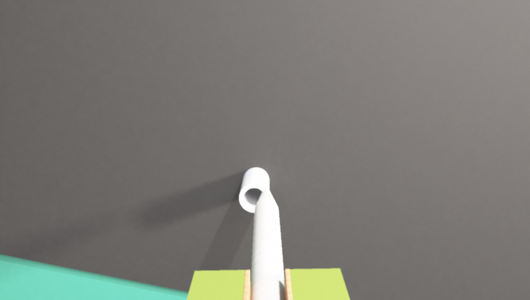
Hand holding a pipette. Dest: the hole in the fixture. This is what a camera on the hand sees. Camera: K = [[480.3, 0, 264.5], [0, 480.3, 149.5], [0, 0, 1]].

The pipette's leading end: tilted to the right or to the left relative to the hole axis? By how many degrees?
left, 0.8°

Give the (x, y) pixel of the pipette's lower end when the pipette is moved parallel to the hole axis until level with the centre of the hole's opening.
(266, 182)

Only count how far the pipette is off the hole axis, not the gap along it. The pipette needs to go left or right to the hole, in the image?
Left

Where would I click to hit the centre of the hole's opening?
(254, 198)

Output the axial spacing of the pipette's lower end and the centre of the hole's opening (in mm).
10.4 mm

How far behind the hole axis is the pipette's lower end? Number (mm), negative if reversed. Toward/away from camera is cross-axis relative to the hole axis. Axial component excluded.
-7.7

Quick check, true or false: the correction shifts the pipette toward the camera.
False

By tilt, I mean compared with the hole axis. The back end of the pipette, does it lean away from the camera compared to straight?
Yes

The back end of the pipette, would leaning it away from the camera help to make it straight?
No

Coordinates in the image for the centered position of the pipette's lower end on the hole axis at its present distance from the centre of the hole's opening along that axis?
(253, 204)

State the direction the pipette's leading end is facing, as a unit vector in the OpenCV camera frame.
[0.00, -0.24, 0.97]

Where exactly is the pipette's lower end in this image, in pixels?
(266, 188)

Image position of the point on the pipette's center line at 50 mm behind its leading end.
(266, 236)
